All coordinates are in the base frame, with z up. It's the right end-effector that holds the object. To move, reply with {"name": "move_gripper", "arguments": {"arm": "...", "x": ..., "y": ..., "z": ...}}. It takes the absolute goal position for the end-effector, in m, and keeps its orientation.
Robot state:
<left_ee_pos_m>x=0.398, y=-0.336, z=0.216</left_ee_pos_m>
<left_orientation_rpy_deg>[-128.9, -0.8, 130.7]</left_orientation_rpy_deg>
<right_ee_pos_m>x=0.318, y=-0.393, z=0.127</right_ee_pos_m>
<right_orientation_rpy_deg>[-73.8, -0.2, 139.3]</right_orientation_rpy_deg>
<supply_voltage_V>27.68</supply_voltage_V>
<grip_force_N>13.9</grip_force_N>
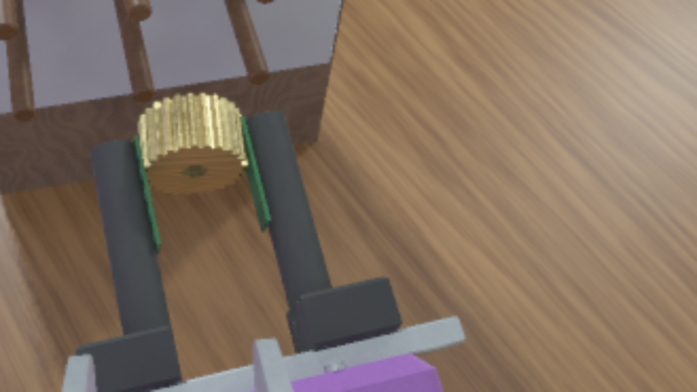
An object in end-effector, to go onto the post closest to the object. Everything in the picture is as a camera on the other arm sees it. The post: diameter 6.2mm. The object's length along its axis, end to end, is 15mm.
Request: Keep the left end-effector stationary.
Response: {"name": "move_gripper", "arguments": {"arm": "left", "x": 0.398, "y": -0.336, "z": 0.216}}
